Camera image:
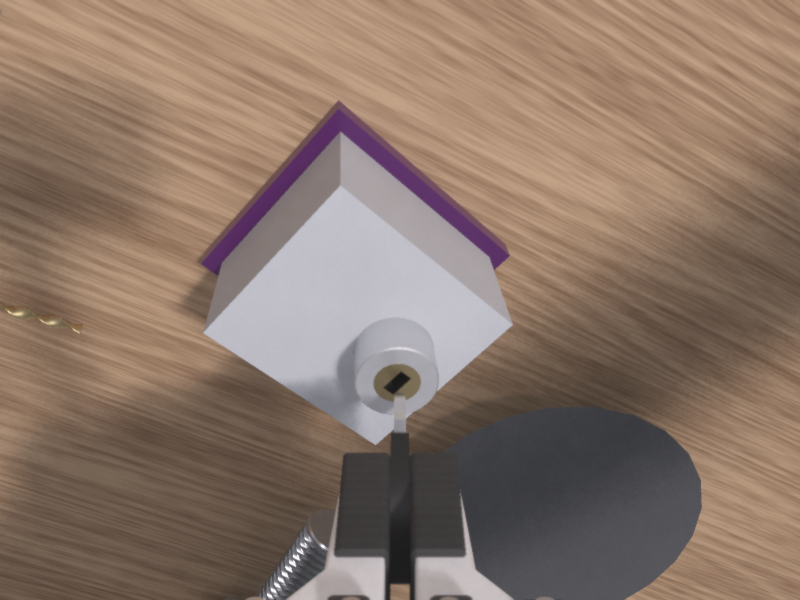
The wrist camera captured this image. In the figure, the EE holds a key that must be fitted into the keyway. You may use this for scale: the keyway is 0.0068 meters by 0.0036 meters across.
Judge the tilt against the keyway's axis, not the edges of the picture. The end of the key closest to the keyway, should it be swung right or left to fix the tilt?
It should be swung left.
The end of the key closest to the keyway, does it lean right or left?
It leans right.
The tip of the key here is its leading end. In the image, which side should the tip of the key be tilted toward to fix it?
Left
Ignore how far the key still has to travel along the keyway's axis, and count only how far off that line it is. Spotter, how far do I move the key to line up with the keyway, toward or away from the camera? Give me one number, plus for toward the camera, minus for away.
+1.8 mm
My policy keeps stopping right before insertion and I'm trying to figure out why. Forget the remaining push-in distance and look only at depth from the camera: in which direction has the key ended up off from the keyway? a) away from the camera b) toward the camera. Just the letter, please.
a
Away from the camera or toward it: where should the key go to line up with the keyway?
Toward it
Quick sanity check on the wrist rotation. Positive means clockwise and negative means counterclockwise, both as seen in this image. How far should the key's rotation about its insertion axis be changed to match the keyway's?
43°
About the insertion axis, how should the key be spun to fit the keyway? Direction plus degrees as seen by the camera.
CW 43°
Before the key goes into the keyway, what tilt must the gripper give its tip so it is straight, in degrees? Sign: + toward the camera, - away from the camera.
+2°
